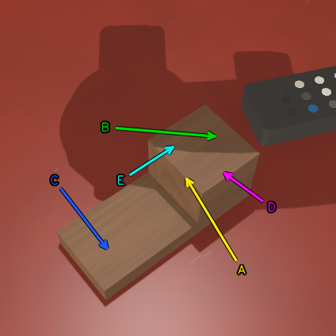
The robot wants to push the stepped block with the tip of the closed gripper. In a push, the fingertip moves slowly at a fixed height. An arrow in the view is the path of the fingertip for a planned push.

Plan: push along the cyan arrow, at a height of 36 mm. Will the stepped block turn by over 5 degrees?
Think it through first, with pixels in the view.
The push goes from (130, 174) to (172, 147).
In the view, it goes mostly right.
The center of mass is at (178, 188). Projected to the push's height, it's at (179, 173).
The push's line passes above the center of mass.
Pushing right, above the center of mass, turns it clockwise.
Answer: Yes
